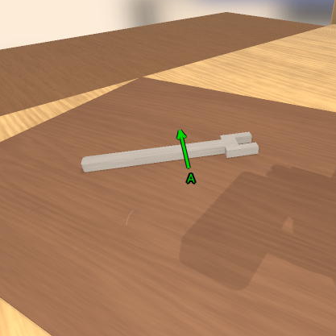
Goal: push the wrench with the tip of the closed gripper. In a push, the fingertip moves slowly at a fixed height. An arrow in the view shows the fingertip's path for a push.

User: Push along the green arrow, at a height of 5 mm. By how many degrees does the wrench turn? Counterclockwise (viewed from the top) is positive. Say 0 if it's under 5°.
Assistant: 31
